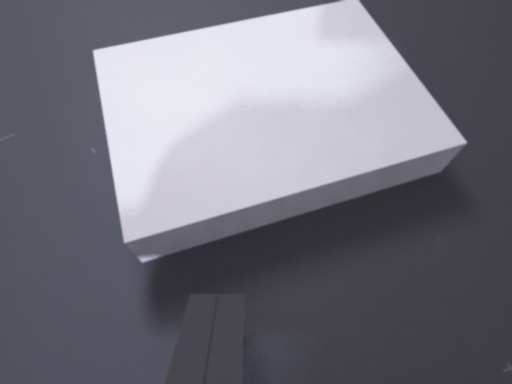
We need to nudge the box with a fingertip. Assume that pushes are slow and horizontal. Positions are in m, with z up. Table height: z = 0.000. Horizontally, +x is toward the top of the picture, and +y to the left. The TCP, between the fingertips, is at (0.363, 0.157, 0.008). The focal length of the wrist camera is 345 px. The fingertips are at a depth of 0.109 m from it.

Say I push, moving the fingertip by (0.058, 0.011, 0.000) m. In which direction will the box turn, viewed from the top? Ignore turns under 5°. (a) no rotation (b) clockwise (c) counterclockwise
b
